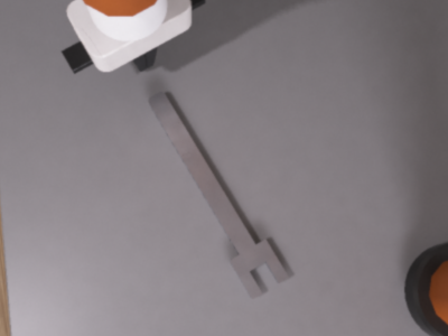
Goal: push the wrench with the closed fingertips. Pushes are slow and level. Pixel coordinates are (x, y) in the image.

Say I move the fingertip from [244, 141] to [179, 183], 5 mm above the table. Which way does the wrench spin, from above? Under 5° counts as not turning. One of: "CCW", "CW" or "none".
CCW

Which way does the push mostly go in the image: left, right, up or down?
left
